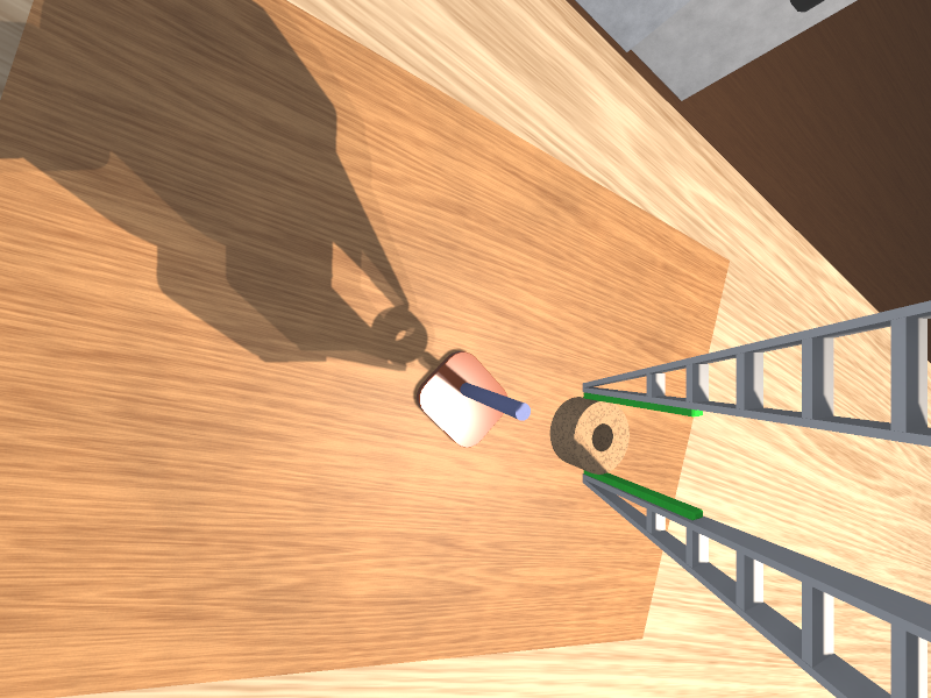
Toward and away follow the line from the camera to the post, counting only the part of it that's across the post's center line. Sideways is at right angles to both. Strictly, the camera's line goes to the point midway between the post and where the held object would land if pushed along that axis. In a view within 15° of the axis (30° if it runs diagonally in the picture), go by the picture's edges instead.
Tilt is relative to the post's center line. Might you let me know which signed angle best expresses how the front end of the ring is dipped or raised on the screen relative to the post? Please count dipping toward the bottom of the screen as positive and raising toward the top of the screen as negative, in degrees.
+4°

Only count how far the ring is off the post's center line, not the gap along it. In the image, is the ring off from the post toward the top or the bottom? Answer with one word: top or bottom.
top

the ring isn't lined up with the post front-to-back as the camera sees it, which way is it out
back, away from the camera

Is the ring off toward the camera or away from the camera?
away from the camera
